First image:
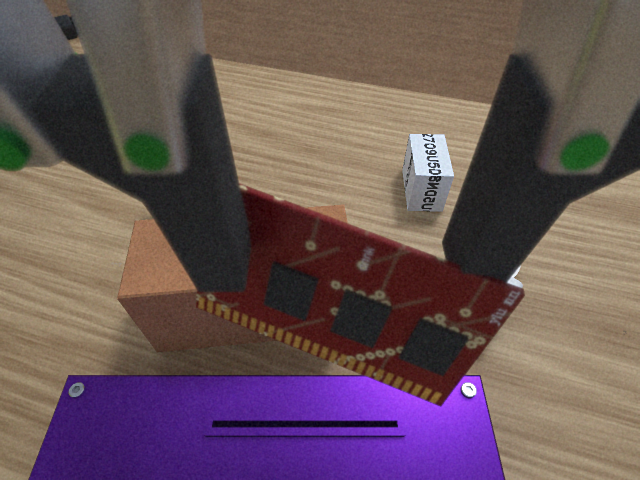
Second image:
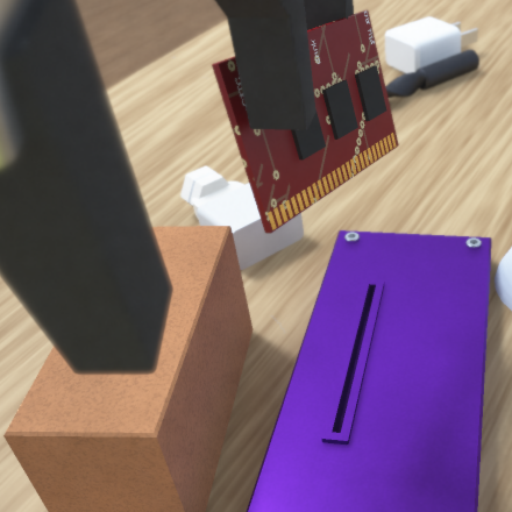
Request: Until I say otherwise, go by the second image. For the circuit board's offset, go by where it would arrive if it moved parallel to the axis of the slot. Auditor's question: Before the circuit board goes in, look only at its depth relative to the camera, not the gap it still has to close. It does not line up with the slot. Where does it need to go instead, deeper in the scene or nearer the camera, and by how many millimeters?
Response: Nearer the camera, 4.0 mm
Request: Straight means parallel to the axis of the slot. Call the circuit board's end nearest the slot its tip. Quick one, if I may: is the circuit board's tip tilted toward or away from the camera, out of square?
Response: Toward
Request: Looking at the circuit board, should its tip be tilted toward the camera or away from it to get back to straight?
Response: away
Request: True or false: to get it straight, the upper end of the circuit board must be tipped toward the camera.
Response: True
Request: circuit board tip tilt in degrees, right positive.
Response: 9
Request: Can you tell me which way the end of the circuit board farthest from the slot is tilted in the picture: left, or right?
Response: Left
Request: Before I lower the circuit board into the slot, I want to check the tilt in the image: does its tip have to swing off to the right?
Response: No
